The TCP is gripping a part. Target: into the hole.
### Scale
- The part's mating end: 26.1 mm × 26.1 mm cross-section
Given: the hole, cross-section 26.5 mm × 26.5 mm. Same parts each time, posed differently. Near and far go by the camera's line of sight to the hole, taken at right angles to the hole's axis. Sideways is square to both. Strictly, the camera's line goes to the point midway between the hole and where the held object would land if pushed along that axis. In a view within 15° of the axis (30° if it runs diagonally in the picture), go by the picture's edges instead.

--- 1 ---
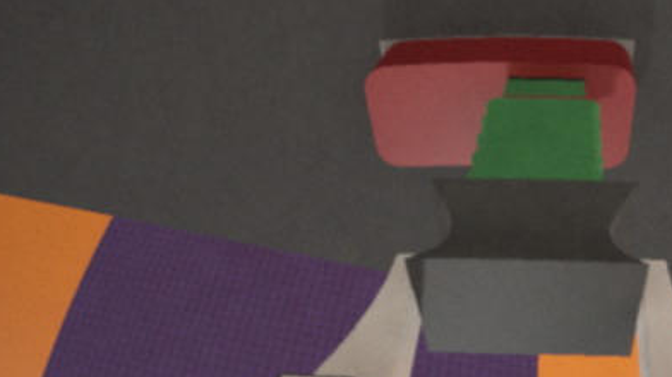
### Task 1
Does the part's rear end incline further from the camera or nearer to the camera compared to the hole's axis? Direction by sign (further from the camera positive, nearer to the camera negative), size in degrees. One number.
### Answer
0
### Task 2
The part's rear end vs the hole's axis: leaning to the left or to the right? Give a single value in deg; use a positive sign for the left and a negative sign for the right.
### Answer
0
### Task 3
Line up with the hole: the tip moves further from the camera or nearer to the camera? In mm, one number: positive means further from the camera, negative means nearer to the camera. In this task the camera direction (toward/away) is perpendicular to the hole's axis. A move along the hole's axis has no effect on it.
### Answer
0.0
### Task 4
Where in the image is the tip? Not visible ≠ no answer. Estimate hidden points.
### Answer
(545, 111)

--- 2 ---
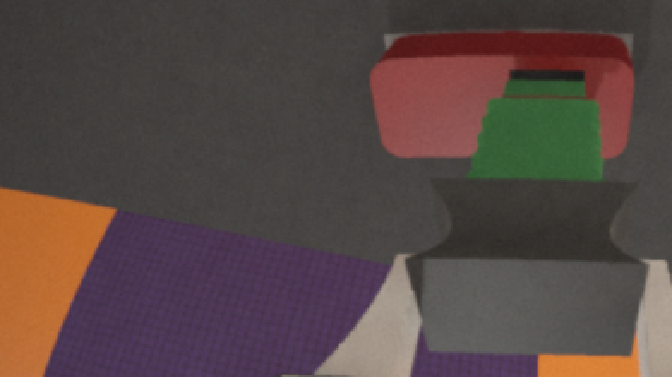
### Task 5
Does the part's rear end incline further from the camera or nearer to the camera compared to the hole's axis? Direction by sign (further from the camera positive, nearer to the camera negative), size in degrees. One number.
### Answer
0
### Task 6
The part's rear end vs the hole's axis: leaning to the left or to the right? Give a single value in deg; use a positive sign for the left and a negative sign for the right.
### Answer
0
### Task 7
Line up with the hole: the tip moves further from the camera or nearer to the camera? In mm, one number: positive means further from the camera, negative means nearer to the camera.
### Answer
0.0
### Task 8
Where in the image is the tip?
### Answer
(545, 111)

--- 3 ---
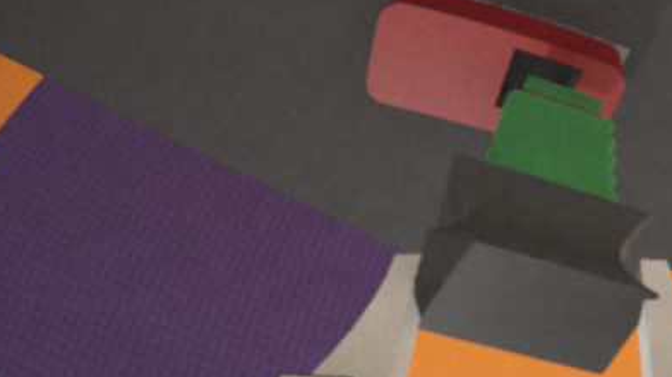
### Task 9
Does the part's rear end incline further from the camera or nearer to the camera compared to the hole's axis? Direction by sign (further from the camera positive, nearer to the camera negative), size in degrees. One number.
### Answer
0
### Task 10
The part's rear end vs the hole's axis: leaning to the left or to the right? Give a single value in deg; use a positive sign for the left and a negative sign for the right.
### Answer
2
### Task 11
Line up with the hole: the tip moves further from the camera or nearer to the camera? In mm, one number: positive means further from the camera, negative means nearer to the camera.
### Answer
-1.9
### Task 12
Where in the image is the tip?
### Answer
(552, 116)

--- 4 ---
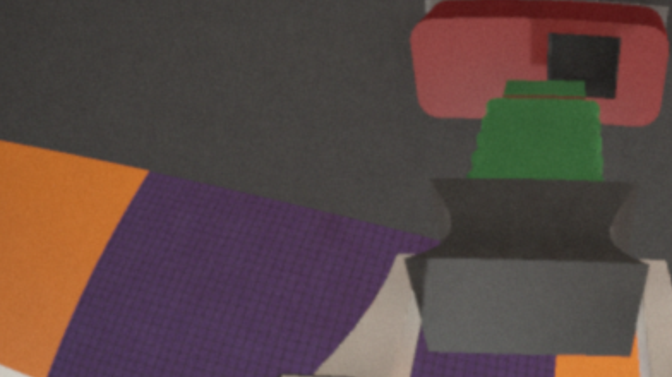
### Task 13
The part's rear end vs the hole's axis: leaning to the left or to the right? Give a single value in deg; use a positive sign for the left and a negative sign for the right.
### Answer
-3
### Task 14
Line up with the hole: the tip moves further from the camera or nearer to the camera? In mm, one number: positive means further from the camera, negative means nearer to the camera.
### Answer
-10.6
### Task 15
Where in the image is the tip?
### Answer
(545, 111)

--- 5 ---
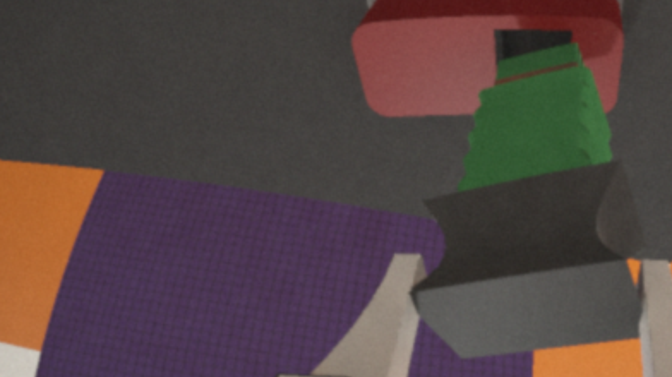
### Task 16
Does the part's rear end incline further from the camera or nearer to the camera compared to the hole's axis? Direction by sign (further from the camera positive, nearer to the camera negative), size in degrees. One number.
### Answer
1
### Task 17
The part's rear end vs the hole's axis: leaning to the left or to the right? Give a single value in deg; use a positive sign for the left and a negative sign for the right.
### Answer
0
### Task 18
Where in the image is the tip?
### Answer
(549, 80)

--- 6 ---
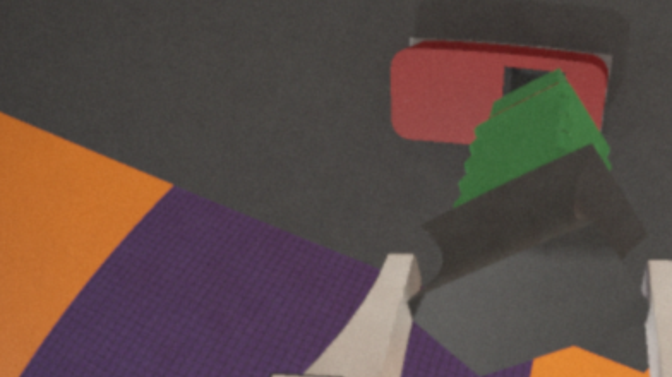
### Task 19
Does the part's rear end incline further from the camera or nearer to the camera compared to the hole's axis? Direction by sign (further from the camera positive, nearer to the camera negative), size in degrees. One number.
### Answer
9
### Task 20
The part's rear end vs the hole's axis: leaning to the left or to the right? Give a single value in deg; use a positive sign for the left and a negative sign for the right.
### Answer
-11
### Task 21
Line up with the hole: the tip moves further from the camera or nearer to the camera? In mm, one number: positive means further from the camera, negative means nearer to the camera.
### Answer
11.4
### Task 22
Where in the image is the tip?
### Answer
(545, 111)

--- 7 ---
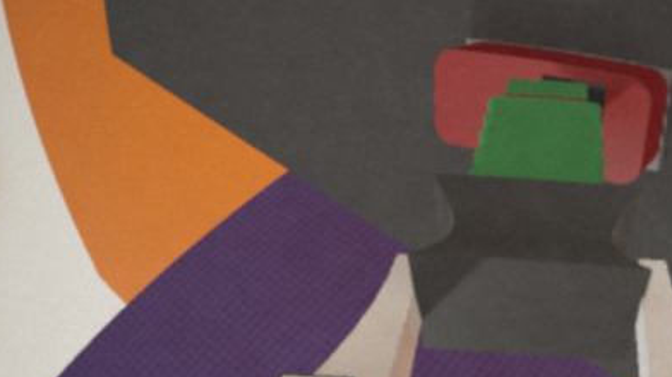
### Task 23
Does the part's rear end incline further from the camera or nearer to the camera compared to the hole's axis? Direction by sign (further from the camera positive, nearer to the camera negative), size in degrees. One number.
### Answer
-13
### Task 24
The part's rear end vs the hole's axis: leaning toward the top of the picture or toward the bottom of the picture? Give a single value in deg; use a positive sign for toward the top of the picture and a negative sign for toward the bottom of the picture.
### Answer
-25
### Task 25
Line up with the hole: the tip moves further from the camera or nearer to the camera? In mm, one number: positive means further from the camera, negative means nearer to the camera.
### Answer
1.9
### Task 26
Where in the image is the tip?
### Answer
(545, 111)
